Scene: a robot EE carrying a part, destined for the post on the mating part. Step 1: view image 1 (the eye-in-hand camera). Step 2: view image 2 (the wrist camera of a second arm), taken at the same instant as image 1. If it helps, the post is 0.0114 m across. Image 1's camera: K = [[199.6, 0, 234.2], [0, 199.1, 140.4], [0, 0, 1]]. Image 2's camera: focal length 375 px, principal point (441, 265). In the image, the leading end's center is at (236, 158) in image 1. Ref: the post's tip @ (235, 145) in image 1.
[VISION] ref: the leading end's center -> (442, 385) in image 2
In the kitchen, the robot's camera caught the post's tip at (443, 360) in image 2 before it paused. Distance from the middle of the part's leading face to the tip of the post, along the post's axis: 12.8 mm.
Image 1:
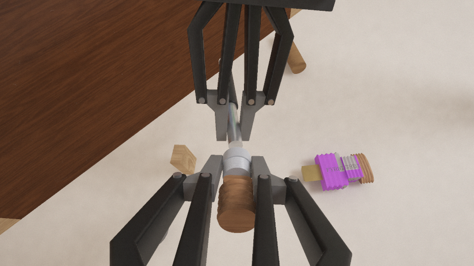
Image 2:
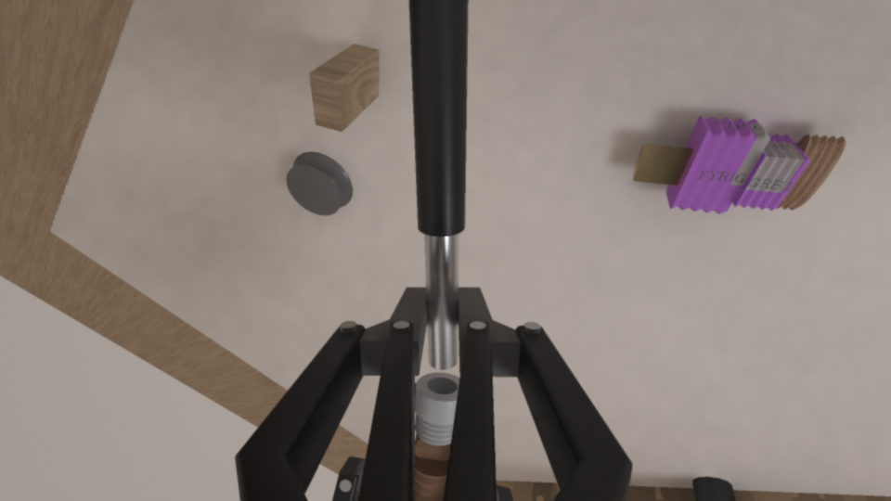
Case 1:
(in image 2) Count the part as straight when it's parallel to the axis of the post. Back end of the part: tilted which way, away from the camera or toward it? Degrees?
Toward the camera, 11°
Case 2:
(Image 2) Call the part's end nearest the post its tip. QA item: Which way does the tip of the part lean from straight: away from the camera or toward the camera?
The tip leans 11° away from the camera.
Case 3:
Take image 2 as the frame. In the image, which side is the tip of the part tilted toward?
Right
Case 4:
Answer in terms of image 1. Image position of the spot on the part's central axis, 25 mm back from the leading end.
(237, 182)
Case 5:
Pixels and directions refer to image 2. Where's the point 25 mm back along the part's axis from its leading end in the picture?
(436, 439)
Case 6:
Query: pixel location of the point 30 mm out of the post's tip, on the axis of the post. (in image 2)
(443, 418)
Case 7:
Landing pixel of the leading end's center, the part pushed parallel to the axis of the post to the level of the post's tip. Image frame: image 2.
(441, 359)
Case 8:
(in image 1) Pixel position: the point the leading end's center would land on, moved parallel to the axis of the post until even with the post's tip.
(235, 146)
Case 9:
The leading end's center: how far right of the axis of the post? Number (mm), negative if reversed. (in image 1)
0
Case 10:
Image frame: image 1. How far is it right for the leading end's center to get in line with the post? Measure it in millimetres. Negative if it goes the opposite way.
0
